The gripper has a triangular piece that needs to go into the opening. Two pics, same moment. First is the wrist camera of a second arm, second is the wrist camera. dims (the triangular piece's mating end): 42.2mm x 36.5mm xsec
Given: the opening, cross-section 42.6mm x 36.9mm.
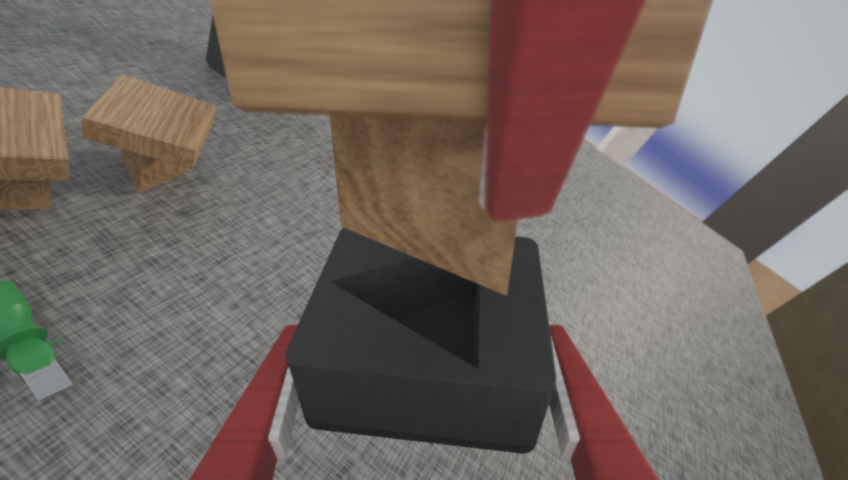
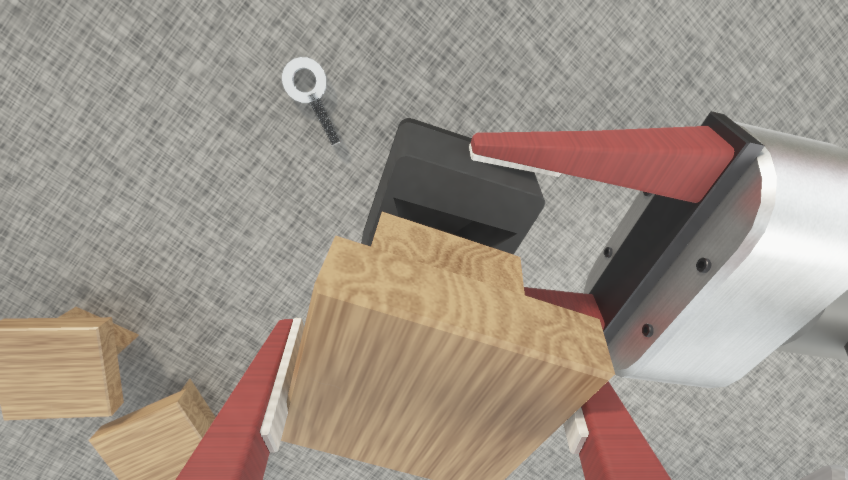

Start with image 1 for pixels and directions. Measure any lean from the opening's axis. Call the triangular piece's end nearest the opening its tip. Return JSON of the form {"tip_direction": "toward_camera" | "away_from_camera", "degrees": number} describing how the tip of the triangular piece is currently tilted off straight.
{"tip_direction": "toward_camera", "degrees": 5.8}

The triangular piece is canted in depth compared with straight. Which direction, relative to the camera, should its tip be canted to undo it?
Away from the camera

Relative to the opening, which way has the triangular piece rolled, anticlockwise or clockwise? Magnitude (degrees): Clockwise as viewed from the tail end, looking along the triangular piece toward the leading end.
anticlockwise, 1.2°

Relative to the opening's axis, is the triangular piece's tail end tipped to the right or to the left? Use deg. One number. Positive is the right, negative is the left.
0.3

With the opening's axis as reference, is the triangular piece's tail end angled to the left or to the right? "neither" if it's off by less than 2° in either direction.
neither

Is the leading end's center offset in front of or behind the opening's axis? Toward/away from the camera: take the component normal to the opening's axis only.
behind

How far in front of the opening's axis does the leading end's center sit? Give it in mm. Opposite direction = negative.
-3.2

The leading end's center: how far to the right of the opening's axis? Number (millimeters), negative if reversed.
3.8

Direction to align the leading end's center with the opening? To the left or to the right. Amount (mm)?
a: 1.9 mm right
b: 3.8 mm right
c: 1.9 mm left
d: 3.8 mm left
d

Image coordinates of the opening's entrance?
(428, 289)

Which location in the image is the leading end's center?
(446, 232)

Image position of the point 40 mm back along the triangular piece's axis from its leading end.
(455, 39)

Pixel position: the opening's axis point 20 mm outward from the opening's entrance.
(429, 222)

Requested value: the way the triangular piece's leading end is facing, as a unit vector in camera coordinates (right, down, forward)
[-0.01, 0.85, 0.53]

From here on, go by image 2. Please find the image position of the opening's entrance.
(443, 243)

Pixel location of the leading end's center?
(438, 264)

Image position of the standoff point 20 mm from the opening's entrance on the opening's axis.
(445, 286)

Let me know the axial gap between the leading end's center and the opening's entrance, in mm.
15.0 mm

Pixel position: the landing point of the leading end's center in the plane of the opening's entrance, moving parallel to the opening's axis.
(437, 233)

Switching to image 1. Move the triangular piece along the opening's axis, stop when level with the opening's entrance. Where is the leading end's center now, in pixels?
(444, 281)
